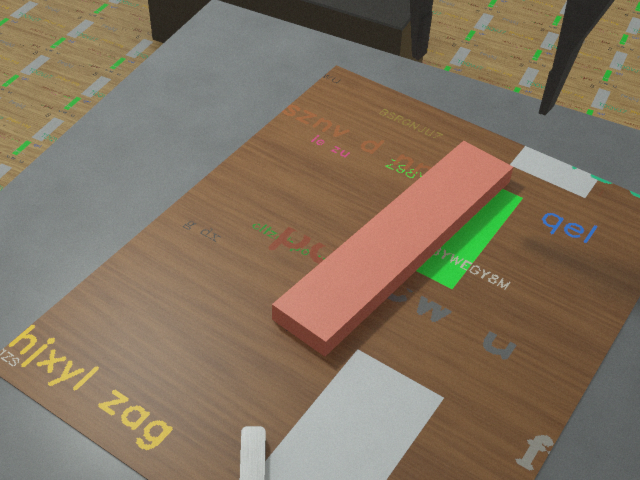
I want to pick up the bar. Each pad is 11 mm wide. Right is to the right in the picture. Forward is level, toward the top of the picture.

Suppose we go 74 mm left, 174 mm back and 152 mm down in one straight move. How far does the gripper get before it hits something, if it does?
About 167 mm
